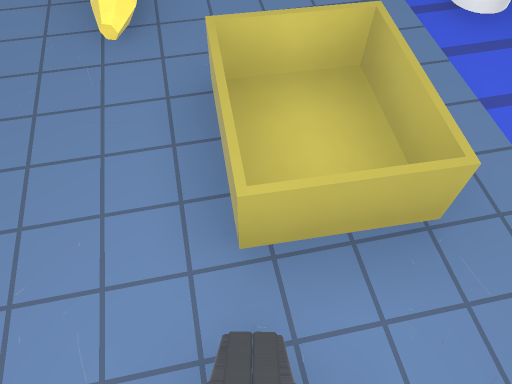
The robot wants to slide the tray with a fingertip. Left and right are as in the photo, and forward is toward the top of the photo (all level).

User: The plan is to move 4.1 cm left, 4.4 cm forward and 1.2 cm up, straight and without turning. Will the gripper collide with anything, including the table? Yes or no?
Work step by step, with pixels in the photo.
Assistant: Path of the gripper's tip: (252, 345) to (147, 220)
Height above the table: 0.7 cm to 1.9 cm
Nothing is in the way.
Answer: No
